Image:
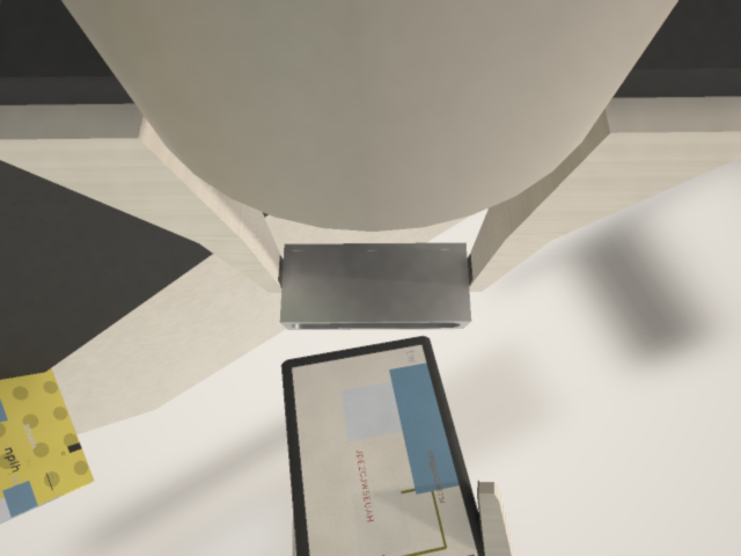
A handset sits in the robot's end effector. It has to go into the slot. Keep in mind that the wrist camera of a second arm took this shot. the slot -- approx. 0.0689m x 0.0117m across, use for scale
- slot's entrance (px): [375, 325]
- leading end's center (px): [356, 350]
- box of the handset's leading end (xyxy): [284, 336, 425, 365]
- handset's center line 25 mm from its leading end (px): [366, 404]
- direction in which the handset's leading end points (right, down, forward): [-0.18, -0.83, 0.53]
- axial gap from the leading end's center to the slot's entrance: 7.1 mm
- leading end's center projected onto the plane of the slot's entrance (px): [356, 334]
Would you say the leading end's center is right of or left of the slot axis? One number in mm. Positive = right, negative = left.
-8.3
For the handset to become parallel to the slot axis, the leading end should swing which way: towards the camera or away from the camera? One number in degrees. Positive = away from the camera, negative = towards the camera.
-16.0
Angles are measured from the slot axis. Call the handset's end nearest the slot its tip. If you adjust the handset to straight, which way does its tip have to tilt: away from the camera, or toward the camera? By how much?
Toward the camera, 16.0 degrees
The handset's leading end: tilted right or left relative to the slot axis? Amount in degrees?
10.2° left
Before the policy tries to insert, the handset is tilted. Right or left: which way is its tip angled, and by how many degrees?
Left, 10.2 degrees
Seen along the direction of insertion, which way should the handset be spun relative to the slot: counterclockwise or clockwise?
It should be spun counterclockwise.
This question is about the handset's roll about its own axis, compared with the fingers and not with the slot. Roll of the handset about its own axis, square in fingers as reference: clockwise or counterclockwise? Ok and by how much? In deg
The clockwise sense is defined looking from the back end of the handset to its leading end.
16.0° clockwise
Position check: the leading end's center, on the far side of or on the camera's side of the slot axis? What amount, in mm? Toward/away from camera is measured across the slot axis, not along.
Unclear from this view: somewhere between 19.0 mm to the far side and 30.0 mm to the far side. A closer look or another angle would help.
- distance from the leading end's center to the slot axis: 23.8 mm
